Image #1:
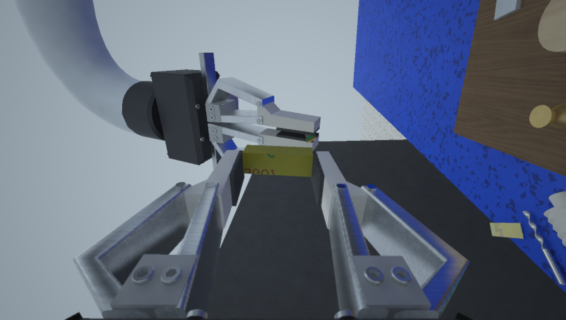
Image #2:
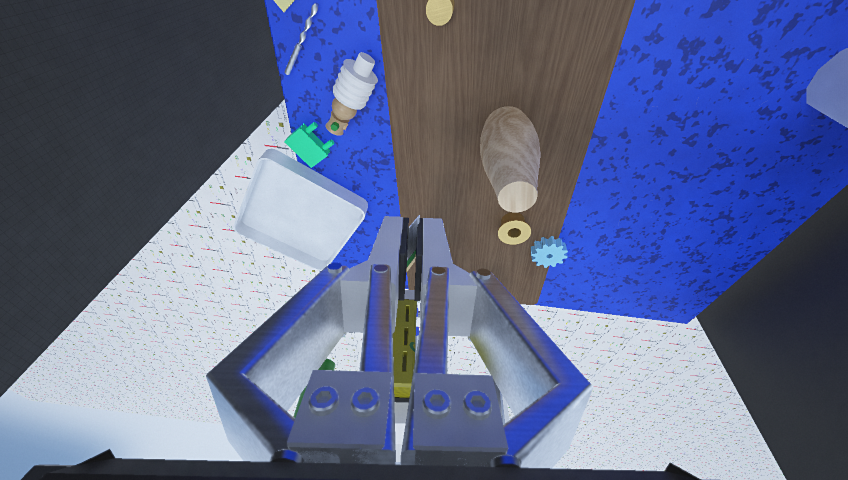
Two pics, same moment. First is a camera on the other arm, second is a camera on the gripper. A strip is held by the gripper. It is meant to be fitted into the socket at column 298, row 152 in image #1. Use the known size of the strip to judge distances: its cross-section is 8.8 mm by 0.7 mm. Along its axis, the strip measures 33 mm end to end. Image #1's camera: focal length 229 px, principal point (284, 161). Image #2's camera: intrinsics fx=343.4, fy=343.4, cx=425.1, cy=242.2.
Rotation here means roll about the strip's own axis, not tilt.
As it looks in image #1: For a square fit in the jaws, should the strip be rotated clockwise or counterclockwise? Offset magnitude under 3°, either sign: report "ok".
Clockwise
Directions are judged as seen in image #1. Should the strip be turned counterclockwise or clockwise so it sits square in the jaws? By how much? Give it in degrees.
28° clockwise
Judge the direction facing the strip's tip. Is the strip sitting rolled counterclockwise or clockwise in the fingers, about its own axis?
Counterclockwise
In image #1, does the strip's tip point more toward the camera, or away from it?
Toward
